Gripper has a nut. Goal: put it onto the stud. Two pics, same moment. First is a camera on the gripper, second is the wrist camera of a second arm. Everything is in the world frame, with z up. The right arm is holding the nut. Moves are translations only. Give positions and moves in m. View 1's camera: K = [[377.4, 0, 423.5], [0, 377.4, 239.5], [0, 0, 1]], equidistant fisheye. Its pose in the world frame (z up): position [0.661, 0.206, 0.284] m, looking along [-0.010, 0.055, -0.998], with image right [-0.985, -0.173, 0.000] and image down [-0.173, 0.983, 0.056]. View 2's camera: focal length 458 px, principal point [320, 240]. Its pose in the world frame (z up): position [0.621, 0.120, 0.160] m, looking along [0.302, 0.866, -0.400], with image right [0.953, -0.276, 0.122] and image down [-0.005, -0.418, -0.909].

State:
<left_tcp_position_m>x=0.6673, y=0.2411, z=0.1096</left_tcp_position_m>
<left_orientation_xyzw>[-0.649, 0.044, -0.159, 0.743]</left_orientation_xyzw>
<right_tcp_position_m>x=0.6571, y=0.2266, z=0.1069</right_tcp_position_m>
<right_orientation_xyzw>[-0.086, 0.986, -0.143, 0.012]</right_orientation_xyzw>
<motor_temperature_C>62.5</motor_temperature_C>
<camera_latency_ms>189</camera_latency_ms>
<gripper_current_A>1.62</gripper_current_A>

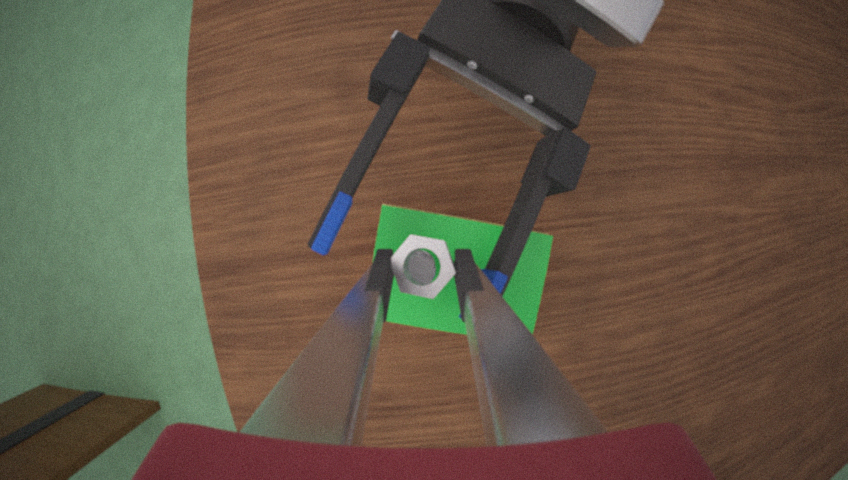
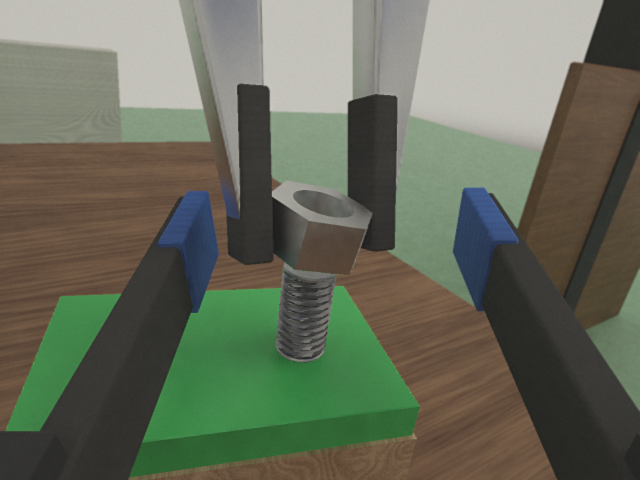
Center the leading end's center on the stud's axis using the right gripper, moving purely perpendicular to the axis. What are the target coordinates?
x=0.6592, y=0.2304, z=0.1069
